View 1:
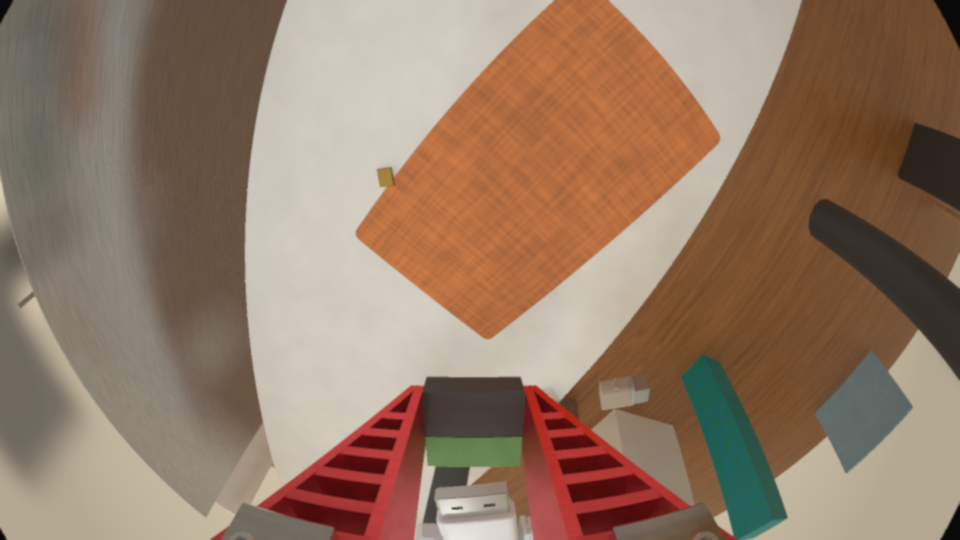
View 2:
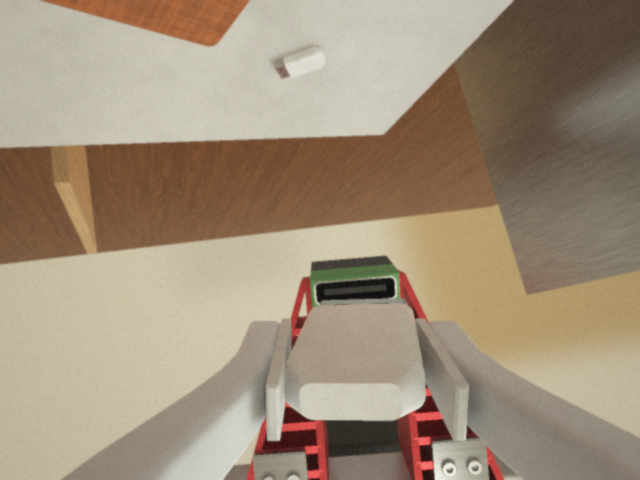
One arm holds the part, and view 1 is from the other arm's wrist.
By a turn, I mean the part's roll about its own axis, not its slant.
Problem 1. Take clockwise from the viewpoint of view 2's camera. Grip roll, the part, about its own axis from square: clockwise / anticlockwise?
anticlockwise
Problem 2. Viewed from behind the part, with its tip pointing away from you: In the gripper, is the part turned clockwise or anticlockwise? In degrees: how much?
4 deg anticlockwise
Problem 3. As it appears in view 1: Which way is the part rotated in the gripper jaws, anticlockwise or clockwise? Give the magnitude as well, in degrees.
4 deg clockwise
